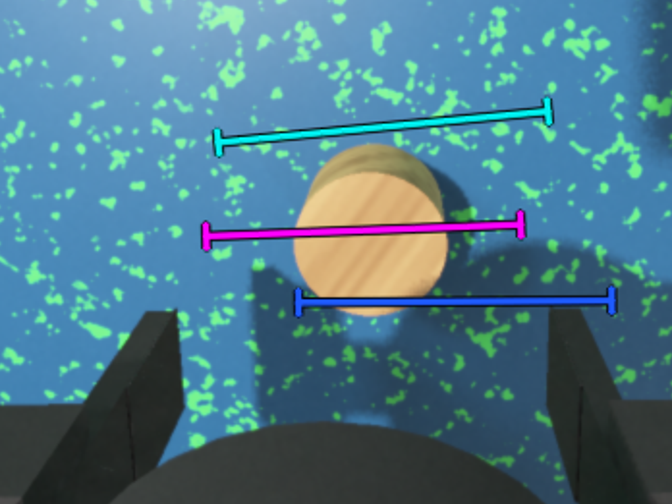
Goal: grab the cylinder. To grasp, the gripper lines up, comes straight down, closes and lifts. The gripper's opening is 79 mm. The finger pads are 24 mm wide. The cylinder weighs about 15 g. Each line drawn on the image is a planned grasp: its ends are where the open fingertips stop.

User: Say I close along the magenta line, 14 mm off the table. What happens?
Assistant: It's held firmly, and lifts cleanly.
